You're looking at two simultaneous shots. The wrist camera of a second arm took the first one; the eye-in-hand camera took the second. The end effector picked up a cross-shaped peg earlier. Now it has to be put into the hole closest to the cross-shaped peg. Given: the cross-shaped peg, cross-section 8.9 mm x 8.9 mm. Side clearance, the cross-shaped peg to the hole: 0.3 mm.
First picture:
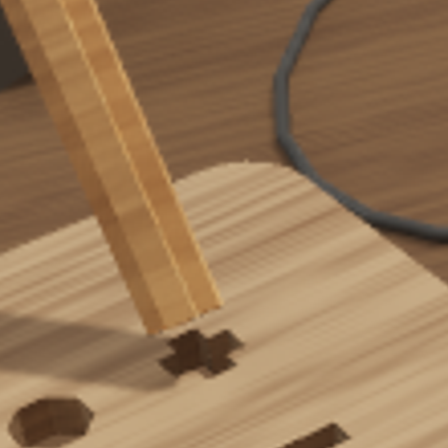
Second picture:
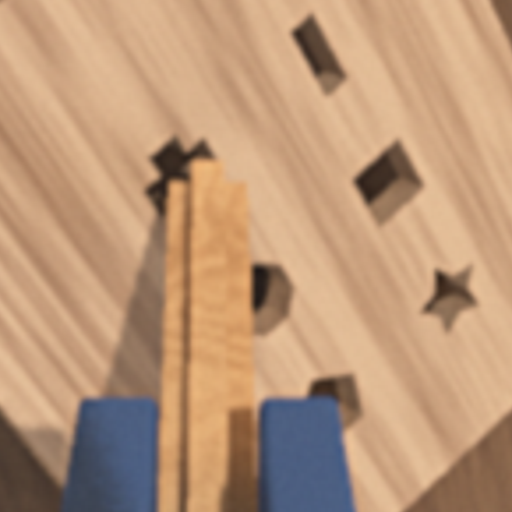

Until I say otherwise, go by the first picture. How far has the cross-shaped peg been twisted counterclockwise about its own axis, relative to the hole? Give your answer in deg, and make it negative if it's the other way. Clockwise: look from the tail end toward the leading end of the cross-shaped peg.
-29
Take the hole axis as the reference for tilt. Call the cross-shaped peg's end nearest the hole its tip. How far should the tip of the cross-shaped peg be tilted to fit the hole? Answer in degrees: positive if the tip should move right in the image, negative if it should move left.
-13°
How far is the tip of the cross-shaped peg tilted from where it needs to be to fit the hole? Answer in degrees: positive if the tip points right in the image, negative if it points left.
+13°
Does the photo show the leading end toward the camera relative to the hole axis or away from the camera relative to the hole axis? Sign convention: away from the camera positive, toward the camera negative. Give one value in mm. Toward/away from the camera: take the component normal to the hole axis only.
-0.4
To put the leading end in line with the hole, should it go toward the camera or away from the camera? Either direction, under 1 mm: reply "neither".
neither
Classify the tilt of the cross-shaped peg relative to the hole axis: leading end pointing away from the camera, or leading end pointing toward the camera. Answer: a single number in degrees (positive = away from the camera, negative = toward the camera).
-32
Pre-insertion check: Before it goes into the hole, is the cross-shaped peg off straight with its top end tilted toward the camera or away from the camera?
Its top end is tilted 32° away from the camera.
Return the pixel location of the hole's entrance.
(201, 353)
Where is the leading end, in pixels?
(186, 320)
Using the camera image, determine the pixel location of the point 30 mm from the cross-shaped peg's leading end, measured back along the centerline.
(73, 59)
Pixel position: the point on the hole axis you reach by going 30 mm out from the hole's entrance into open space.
(155, 119)
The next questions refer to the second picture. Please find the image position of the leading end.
(208, 194)
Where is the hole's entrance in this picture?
(182, 177)
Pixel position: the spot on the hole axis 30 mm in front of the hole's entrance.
(322, 239)
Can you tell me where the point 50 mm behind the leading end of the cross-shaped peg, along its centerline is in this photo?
(208, 479)
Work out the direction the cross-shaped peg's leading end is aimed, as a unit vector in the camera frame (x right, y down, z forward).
[0.00, -0.68, 0.73]
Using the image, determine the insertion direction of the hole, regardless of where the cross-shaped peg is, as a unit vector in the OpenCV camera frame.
[-0.49, -0.38, 0.78]
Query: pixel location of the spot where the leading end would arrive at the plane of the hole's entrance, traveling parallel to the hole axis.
(186, 184)
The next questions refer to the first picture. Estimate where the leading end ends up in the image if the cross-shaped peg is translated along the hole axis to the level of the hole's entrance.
(194, 356)
